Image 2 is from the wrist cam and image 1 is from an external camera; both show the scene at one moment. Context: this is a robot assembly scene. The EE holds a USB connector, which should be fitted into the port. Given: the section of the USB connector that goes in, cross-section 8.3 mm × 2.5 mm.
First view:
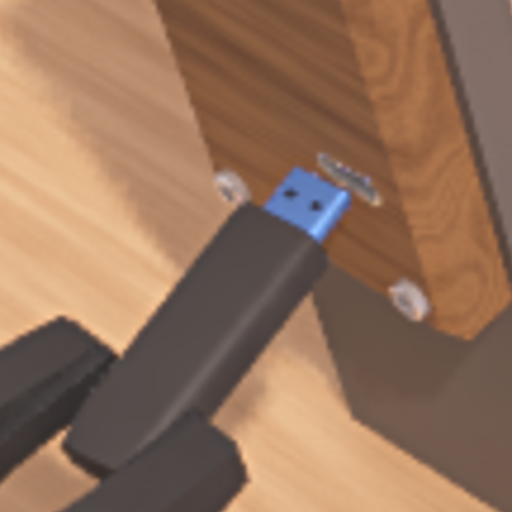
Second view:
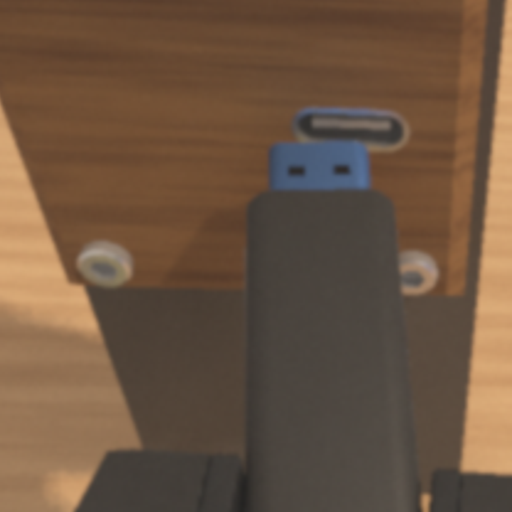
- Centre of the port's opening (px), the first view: (349,178)
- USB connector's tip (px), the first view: (324,183)
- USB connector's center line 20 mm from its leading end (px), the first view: (217,321)
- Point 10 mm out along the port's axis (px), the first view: (285,233)
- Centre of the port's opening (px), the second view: (350,129)
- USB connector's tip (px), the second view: (318,150)
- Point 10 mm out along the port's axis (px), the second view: (343,207)
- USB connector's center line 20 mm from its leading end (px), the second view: (327,353)
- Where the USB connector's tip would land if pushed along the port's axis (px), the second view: (320,138)
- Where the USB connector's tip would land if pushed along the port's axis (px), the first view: (334,174)
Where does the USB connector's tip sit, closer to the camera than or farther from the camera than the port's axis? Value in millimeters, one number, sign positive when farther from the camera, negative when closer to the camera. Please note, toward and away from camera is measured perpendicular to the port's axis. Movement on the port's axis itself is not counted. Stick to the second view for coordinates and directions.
1
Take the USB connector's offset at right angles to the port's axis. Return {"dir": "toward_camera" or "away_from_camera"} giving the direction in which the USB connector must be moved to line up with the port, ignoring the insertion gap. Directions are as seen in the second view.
{"dir": "toward_camera"}
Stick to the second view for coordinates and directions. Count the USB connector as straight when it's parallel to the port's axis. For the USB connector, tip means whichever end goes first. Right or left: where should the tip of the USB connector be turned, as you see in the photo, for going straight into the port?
right
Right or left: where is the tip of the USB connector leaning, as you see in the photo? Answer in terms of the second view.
left
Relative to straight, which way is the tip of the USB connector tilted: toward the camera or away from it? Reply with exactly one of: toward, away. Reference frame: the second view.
toward
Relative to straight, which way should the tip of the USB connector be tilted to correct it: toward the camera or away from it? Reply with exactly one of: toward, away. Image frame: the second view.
away
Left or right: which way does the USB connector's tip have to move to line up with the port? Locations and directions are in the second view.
Right
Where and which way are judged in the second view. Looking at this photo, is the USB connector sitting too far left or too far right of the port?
It's sitting too far left.
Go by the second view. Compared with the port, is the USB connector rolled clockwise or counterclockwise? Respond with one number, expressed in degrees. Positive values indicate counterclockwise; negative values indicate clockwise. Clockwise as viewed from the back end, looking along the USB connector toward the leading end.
-2
